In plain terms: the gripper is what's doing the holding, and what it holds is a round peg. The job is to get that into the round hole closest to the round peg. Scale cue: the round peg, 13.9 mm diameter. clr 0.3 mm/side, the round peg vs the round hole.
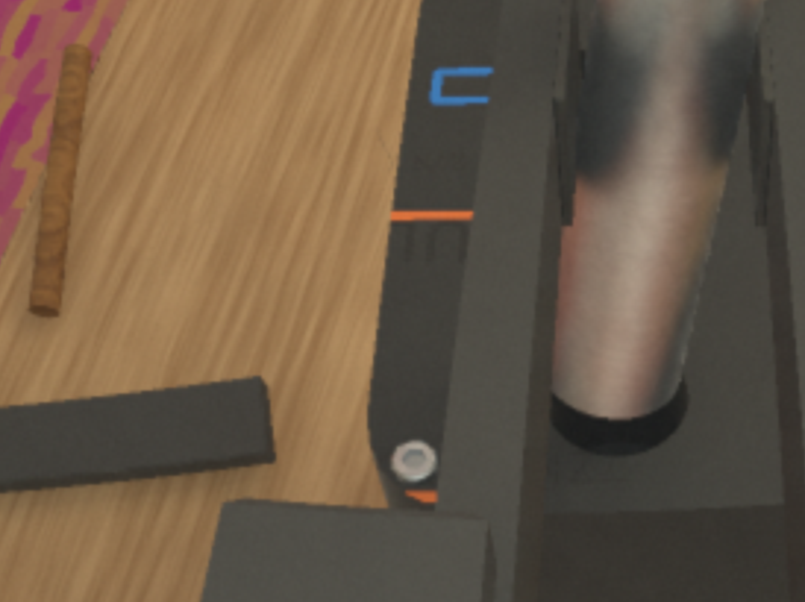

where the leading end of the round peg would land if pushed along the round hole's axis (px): [609, 400]
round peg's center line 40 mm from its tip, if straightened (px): [594, 83]
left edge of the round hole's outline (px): [545, 400]
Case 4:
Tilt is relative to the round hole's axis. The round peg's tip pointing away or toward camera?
toward
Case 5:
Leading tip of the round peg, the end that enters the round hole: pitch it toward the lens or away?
Away
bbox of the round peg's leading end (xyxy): [552, 338, 664, 417]
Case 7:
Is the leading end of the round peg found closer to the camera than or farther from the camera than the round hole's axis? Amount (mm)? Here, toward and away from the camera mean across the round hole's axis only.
closer, 0.3 mm
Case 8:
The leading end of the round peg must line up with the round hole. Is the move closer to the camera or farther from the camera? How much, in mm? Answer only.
farther, 0.3 mm
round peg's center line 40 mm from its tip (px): [672, 38]
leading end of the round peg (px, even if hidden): [608, 377]
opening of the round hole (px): [616, 397]
